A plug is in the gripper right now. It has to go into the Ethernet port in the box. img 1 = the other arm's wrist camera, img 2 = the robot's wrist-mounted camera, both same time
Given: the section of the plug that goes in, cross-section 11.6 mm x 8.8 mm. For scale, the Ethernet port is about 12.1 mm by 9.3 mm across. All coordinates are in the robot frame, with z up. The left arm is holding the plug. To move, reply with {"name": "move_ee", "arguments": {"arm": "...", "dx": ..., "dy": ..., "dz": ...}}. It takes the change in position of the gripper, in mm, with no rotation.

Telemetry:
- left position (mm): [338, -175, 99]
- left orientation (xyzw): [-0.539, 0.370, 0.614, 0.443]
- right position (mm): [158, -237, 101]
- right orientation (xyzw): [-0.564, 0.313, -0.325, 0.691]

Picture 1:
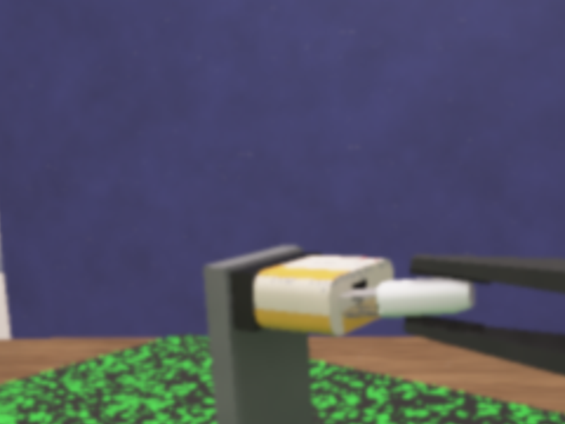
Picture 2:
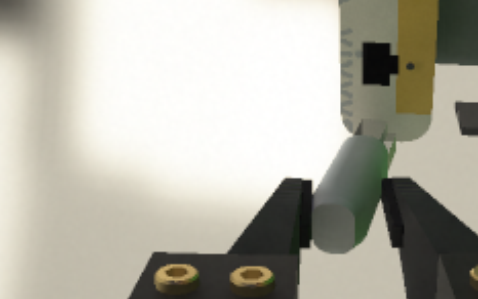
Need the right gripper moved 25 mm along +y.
{"name": "move_ee", "arguments": {"arm": "right", "dx": 0, "dy": 25, "dz": 0}}
